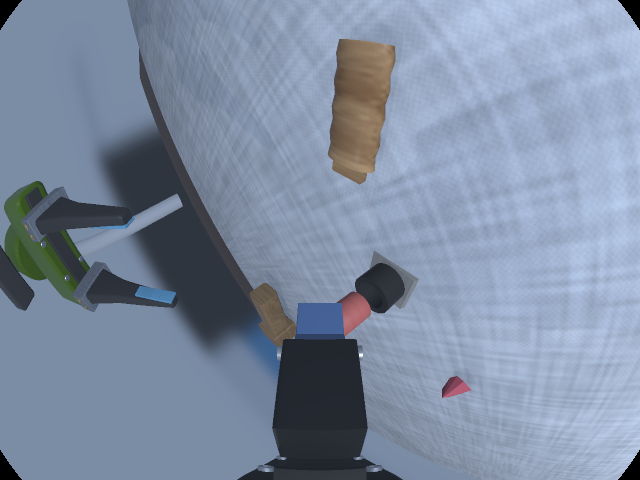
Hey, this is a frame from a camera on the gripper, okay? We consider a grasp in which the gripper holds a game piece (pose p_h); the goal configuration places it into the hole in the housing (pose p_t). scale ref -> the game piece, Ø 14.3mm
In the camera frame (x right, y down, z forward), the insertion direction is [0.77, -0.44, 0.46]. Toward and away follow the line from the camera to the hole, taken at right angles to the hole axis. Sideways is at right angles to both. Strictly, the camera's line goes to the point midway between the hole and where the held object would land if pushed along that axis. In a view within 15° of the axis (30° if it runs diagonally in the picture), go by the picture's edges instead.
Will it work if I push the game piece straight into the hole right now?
Yes. It's lined up and straight, so push it straight in.
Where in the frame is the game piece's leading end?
(360, 303)
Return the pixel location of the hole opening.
(370, 295)
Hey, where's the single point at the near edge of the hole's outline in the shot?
(377, 290)
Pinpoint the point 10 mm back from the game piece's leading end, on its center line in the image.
(344, 316)
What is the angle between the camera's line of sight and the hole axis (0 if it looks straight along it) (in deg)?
60°
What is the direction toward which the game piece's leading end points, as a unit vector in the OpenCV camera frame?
[0.77, -0.42, 0.48]
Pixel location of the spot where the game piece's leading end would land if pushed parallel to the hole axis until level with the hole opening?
(370, 295)
